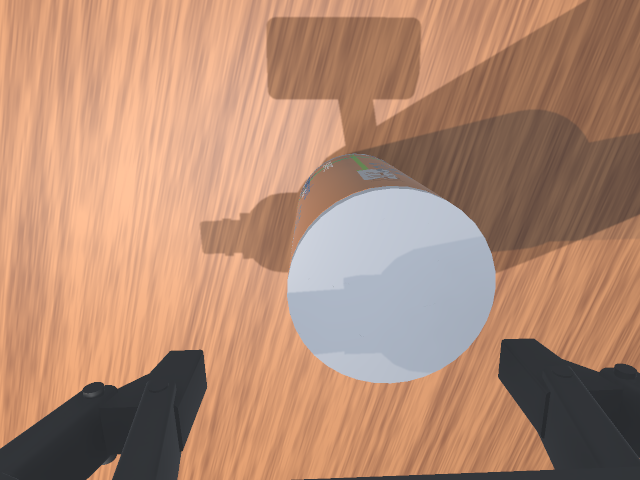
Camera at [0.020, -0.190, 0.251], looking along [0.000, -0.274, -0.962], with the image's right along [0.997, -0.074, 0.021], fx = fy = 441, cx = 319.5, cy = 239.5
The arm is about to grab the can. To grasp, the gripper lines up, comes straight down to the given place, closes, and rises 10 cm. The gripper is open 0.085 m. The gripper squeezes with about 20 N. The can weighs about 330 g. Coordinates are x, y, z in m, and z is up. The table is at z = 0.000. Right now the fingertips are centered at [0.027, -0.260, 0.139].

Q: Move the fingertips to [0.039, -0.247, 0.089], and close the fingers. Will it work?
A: Yes

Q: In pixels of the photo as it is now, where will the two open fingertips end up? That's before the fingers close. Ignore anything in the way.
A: [260, 268] and [478, 261]

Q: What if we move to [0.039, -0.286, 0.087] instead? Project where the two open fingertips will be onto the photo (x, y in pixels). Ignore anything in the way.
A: [271, 355] and [475, 348]

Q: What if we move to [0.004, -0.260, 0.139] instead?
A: [127, 375] and [422, 365]

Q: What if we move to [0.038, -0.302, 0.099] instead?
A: [271, 405] and [483, 397]

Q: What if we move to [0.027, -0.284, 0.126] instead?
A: [224, 415] and [481, 406]

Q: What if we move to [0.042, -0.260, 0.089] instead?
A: [271, 297] and [485, 290]

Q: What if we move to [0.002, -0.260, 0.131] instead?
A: [129, 361] and [408, 352]

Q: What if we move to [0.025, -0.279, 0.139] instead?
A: [208, 427] and [491, 416]
